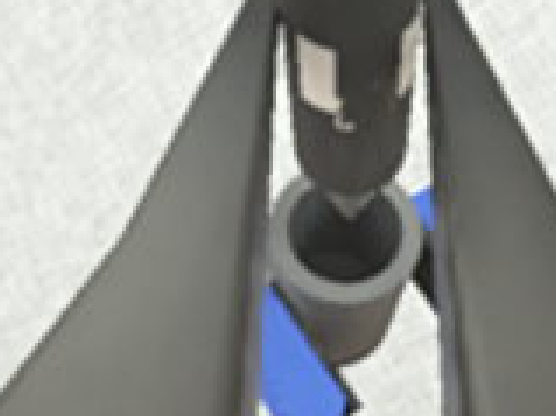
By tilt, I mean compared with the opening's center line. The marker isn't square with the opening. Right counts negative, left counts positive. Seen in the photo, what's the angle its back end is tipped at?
4°

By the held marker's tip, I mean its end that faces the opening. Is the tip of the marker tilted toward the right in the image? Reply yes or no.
yes

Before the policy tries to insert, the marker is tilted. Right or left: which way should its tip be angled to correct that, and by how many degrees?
Left, 4 degrees

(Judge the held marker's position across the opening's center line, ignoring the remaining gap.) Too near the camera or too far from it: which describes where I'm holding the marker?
Too far from it.

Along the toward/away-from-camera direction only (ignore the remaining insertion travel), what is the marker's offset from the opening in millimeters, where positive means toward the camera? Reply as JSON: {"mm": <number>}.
{"mm": -2.9}

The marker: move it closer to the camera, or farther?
Closer
